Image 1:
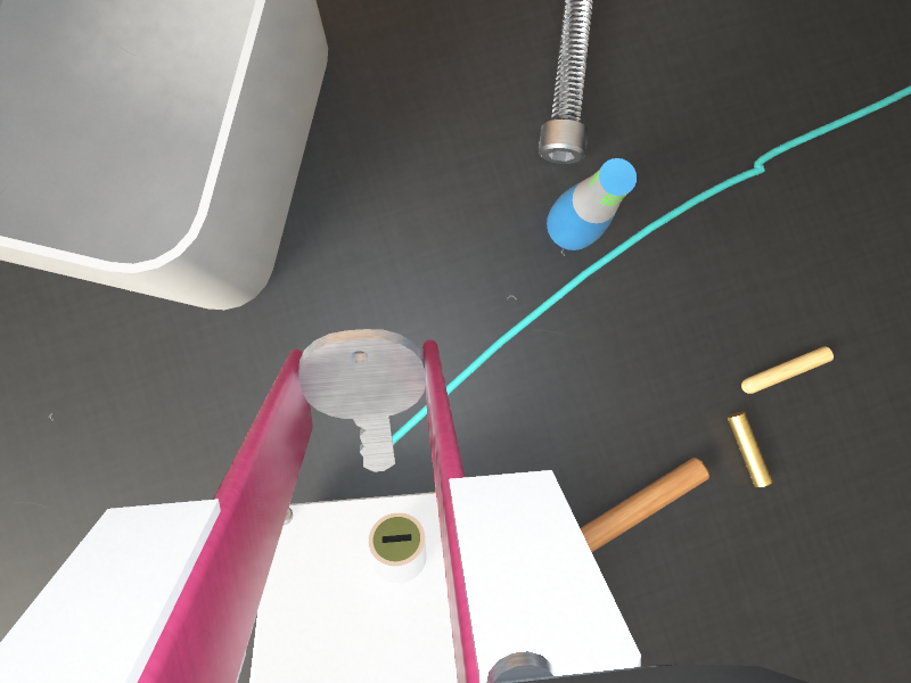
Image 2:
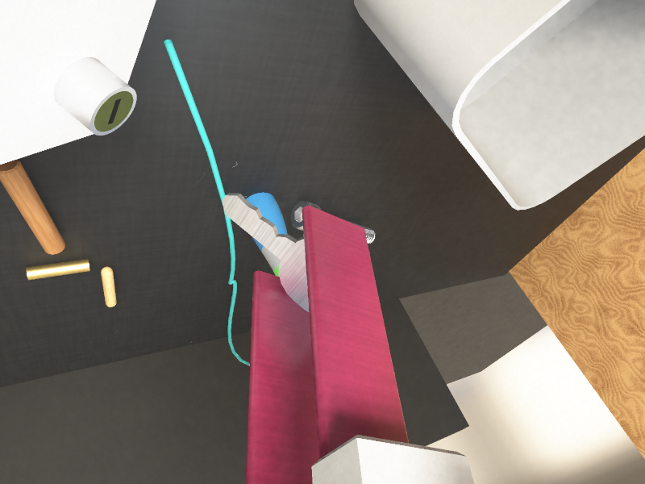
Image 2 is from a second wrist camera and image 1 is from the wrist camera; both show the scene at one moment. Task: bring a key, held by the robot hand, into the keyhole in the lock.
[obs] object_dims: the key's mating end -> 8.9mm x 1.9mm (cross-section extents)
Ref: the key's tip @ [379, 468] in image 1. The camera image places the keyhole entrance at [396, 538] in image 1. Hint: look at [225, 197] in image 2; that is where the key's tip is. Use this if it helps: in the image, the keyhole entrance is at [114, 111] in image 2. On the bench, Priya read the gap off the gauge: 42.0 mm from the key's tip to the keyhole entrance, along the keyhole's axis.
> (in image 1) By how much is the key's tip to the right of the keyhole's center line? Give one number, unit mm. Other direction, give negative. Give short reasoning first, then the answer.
Tip at [379, 468], keyhole at [396, 538]
Gap along the axis ≈ 42.0 mm
Pushed straight in, it lands at [390, 539]
Its miss has a component of 6.3 px left
Scale that way ≈ 3.22 px/mm
Offset = 6.3 / 3.22 = 2.0 mm
Answer: -2.0

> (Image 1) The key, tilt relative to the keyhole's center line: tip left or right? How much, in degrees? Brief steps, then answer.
Tip at [379, 468]
50 mm back along its center line: [357, 340]
If it were straight, that would be at [358, 340]
The difference has a component of 1.1 px left
At about 4.89 px/mm, that's 1.1 / 4.89 = 0.2 mm
Its back end leans asin(0.2 / 50) = 0° that way
Answer: 0°

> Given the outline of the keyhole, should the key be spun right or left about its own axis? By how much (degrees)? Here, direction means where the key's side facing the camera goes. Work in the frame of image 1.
0°
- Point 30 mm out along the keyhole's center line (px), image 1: [389, 490]
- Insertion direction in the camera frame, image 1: [0.00, 0.68, 0.74]
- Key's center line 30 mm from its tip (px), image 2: [302, 260]
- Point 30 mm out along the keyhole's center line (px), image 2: [191, 176]
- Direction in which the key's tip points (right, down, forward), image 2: [-0.77, -0.64, -0.02]
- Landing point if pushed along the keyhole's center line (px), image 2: [116, 106]

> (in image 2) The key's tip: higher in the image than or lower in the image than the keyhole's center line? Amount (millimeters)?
Higher, 1.5 mm

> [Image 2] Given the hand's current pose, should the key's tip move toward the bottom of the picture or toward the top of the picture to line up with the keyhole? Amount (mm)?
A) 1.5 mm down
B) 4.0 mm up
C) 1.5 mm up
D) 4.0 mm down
A
